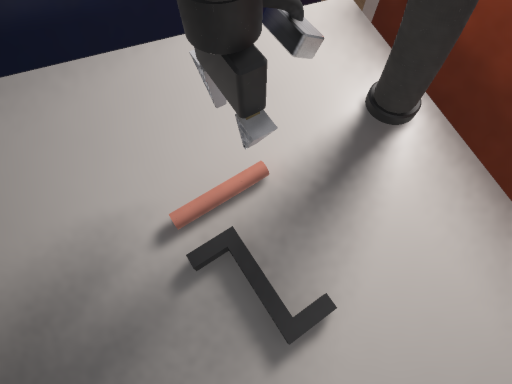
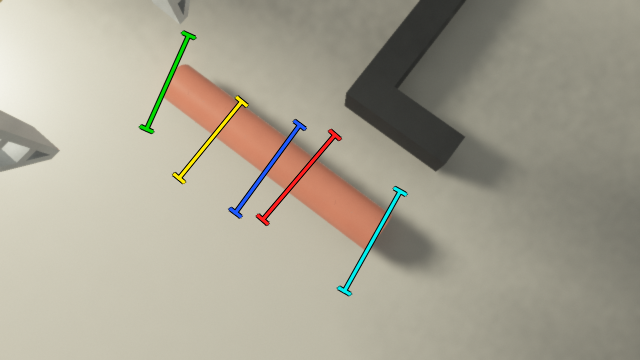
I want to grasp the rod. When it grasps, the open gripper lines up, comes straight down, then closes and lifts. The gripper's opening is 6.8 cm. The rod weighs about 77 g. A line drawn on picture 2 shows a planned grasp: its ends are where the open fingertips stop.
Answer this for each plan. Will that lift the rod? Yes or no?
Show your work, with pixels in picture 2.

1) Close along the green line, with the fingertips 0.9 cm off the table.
Open fingertips: (146, 129) and (188, 35)
Way in: clear.
The fingers overlap it by 1.7 cm from their tips.
They only catch its edge, so the first finger pushes it aside.
Answer: No
